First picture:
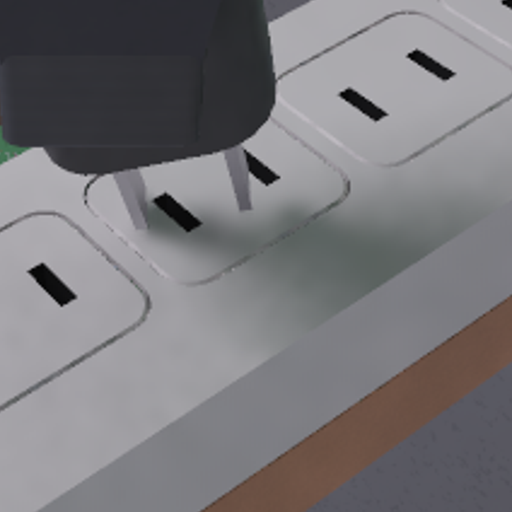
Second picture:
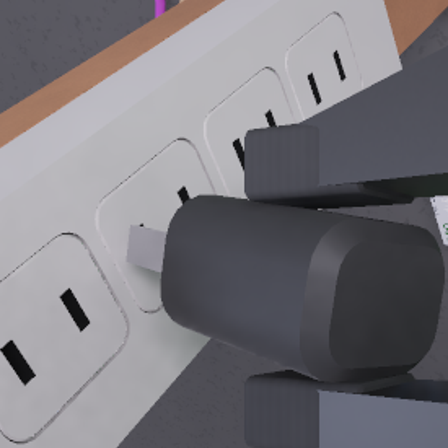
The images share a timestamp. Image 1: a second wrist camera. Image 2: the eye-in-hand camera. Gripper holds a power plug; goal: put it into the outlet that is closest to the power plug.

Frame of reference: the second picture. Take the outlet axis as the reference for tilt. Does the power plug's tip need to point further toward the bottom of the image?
Yes
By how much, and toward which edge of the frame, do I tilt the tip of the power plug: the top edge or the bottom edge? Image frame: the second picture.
8° toward the bottom edge
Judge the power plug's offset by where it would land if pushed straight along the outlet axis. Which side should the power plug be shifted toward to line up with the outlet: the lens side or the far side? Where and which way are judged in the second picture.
the far side
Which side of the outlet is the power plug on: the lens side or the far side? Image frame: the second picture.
the lens side
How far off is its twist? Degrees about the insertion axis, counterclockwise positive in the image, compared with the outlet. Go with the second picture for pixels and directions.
-37
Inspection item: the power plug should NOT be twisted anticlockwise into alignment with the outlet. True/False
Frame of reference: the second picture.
False
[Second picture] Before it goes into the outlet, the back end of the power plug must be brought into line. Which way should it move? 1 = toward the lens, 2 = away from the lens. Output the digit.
2
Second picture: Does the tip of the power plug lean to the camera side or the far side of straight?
It leans to the far side, by 13°.
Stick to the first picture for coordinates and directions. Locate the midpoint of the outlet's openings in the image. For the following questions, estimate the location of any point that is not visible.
[216, 189]
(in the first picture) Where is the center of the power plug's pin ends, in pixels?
[192, 200]
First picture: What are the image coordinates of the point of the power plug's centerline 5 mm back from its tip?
[184, 175]
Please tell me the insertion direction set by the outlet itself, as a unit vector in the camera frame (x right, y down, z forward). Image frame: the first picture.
[0.04, 0.60, 0.80]
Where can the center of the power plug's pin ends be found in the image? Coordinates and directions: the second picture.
[163, 245]
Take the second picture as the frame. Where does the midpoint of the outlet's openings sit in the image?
[168, 224]
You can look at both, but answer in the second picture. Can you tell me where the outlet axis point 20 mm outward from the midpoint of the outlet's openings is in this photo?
[255, 222]
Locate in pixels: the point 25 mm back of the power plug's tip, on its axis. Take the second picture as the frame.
[250, 268]
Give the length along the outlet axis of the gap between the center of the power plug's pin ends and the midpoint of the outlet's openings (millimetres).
2.0
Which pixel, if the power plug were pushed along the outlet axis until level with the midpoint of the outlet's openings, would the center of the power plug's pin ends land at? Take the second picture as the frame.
[154, 245]
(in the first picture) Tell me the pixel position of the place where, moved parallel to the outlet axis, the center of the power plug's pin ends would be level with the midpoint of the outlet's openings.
[192, 212]
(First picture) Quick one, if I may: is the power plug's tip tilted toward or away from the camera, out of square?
Away
